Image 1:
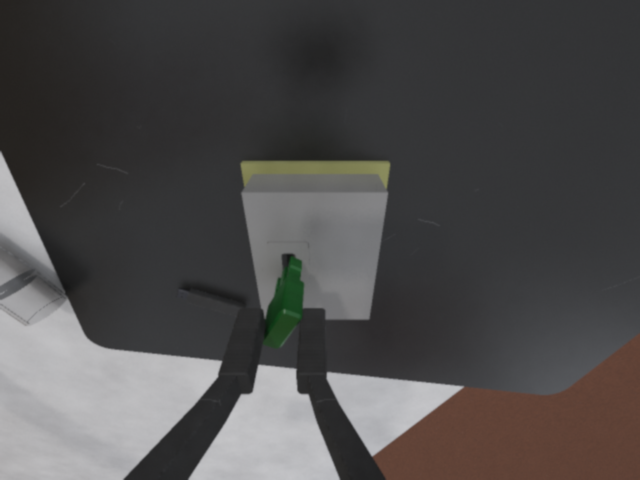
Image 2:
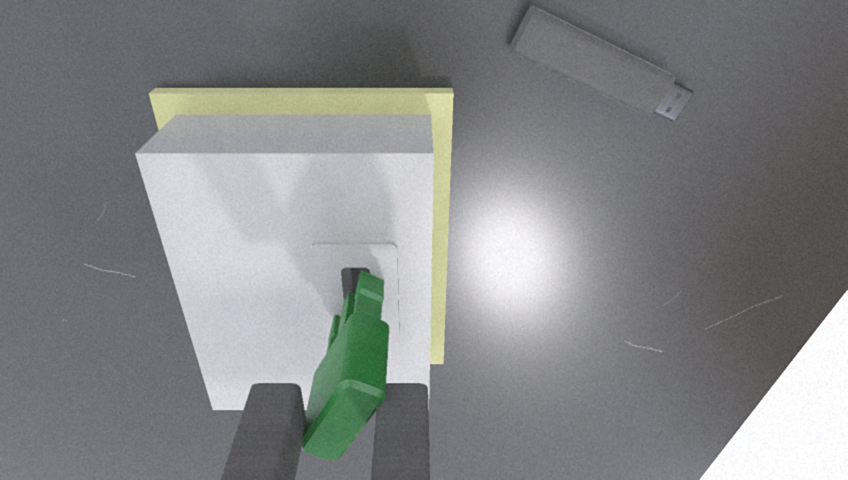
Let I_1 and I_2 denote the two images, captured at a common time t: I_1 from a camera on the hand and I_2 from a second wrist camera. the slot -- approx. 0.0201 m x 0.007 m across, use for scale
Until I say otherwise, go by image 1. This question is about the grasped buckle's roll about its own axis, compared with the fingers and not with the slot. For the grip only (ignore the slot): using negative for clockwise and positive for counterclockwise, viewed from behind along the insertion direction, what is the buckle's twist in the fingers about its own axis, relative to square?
-29°
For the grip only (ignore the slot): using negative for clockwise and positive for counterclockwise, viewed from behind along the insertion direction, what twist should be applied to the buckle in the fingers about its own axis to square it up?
29°
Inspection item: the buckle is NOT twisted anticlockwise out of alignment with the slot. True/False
True
